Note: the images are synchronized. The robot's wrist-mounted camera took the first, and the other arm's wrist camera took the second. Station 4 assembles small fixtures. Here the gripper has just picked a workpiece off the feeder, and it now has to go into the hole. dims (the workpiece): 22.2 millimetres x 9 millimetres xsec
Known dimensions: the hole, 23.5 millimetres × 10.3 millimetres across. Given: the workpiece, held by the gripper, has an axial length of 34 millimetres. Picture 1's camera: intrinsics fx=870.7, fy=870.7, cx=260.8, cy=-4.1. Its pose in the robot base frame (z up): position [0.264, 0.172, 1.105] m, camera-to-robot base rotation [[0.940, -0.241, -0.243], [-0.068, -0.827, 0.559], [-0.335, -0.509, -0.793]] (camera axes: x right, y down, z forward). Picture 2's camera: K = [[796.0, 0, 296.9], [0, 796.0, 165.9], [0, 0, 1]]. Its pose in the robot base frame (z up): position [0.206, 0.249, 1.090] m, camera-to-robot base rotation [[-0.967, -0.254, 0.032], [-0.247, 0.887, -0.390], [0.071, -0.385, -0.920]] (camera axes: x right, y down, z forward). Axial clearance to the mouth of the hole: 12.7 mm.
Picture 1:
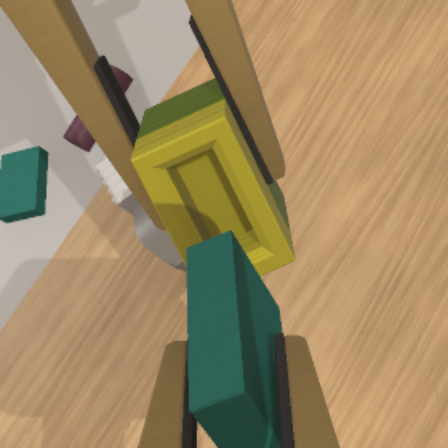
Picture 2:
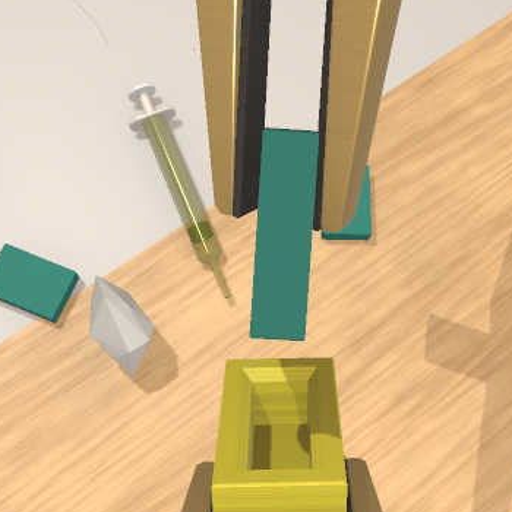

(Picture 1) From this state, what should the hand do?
Tilt the workpiece's rear end 2.6° left and 17.7° to the near side, pivoting on its tip. Shift the workpiece 3.7 mm left and 7.4 mm to the near side. Then slide it straight in.
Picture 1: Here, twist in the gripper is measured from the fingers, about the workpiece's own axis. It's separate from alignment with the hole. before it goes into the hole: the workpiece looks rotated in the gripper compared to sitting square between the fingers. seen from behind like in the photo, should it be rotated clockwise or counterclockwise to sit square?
clockwise
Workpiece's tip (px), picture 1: (233, 277)
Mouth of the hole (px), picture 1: (214, 211)
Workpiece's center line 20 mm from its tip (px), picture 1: (241, 366)
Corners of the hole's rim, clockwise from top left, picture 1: (165, 172), (212, 150), (262, 250), (216, 271)
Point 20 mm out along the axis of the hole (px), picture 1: (213, 258)
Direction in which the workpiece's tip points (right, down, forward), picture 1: [-0.09, -0.46, 0.88]
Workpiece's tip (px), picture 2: (276, 323)
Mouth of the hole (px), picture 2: (279, 413)
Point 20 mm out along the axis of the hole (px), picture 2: (276, 311)
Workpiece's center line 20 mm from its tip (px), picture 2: (284, 210)
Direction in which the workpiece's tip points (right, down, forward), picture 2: [-0.07, 1.00, 0.05]
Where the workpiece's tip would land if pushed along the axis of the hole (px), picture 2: (278, 384)
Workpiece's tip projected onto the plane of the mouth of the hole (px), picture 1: (232, 246)
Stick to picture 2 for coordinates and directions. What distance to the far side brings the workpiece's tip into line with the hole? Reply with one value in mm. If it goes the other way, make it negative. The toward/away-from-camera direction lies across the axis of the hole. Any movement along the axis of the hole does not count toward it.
-8.3
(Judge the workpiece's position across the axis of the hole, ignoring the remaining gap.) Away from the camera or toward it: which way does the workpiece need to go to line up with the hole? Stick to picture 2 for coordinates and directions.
toward
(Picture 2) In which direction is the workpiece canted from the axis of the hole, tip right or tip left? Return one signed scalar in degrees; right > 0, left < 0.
-5.3
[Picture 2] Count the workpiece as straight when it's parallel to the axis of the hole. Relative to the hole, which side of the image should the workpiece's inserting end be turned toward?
Right
